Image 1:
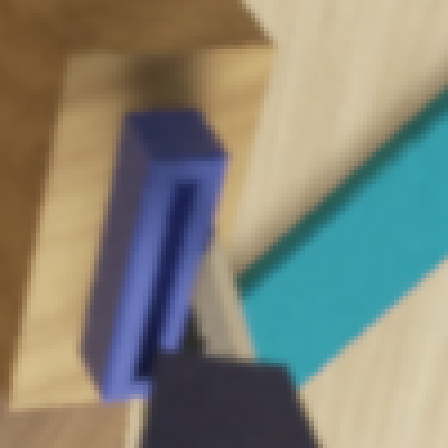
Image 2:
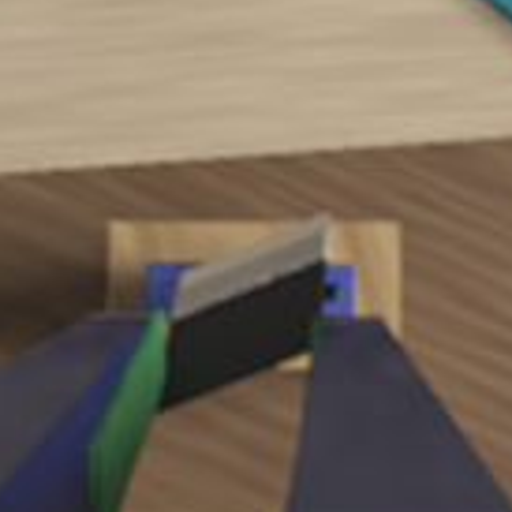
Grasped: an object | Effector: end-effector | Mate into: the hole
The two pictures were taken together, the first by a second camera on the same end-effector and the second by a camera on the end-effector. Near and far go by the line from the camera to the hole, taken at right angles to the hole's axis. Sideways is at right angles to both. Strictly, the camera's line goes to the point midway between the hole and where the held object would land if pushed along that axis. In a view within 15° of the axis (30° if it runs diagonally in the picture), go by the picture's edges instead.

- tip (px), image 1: (241, 323)
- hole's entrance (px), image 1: (165, 285)
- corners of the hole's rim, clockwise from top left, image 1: (176, 184), (199, 182), (154, 378), (133, 381)
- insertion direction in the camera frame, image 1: [-0.36, -0.65, 0.68]
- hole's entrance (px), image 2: (249, 291)
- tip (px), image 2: (256, 244)
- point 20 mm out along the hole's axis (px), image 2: (234, 281)
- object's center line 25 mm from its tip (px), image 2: (234, 369)
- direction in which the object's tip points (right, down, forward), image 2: [0.00, -0.31, 0.95]
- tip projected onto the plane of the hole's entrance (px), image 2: (259, 247)
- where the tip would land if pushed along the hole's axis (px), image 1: (220, 289)

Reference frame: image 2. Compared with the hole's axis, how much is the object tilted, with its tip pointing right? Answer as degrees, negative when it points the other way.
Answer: 1

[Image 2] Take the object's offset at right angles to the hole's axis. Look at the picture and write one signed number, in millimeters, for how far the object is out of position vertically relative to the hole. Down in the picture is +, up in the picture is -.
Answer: -4.8 mm

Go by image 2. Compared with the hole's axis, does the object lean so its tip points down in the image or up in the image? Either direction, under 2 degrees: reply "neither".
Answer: up

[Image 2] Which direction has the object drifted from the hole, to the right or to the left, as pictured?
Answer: It has drifted to the right.

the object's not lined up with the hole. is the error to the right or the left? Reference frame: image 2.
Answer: to the right

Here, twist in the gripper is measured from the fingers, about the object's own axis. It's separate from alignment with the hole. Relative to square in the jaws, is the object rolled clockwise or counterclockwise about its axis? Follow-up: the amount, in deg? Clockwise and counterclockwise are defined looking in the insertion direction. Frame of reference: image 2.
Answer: counterclockwise, 25 degrees

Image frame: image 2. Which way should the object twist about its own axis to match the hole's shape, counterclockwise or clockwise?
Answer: clockwise

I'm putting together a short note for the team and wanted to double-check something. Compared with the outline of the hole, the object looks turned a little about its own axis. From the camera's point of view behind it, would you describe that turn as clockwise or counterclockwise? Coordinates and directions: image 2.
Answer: Counterclockwise

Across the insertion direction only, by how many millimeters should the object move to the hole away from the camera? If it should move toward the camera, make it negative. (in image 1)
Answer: -3.5 mm
